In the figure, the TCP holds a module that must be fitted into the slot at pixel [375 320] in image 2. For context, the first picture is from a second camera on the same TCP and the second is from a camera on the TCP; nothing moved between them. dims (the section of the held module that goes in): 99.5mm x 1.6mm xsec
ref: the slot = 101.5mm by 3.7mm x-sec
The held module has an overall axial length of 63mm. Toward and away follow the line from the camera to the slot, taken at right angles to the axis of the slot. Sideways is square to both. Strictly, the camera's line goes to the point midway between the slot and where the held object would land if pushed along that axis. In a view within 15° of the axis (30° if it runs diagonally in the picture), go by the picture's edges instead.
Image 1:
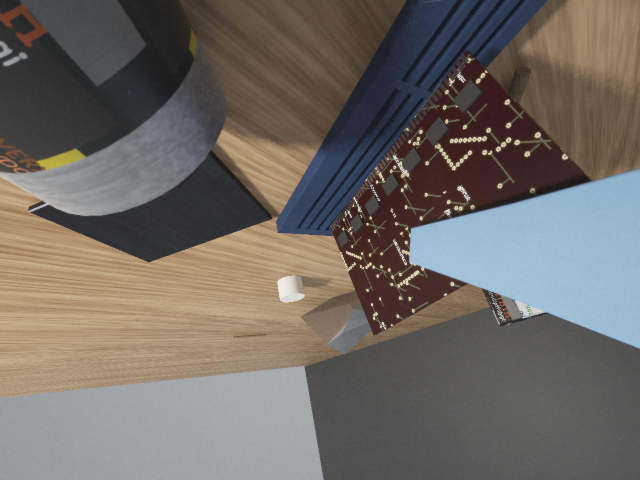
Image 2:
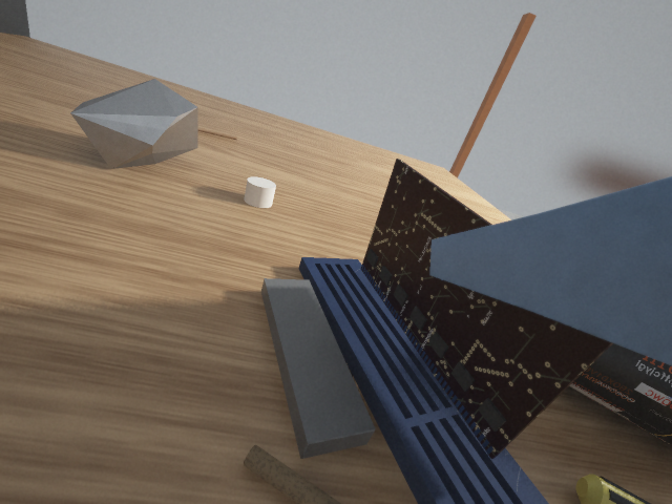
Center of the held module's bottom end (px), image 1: (380, 162)
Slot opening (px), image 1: (347, 178)
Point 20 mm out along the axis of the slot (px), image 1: (357, 209)
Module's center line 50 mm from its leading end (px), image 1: (435, 259)
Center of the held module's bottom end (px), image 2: (410, 339)
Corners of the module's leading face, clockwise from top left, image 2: (362, 272), (365, 272), (488, 449), (485, 451)
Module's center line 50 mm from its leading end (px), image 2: (458, 244)
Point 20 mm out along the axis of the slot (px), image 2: (389, 289)
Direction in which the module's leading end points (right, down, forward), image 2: [-0.21, 0.82, 0.54]
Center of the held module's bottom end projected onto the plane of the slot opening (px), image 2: (400, 357)
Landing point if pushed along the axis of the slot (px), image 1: (373, 144)

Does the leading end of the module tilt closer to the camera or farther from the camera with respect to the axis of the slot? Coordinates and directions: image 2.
Farther

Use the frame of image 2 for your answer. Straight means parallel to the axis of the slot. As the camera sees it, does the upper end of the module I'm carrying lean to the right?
No

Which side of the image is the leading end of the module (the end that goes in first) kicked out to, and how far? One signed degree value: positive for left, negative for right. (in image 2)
-1.8°

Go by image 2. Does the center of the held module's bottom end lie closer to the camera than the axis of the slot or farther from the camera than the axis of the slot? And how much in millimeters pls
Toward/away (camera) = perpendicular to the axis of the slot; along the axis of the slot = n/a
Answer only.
Closer, 16 mm

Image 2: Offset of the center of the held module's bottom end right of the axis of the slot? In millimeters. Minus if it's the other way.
+18

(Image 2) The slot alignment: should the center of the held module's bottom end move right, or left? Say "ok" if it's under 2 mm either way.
Left

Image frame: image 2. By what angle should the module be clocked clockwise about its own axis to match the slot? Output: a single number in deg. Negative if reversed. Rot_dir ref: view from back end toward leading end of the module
0.0

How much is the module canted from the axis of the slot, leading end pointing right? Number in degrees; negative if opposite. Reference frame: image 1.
-6.3

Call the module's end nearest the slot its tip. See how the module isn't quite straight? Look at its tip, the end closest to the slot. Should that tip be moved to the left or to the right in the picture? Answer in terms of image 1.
Right
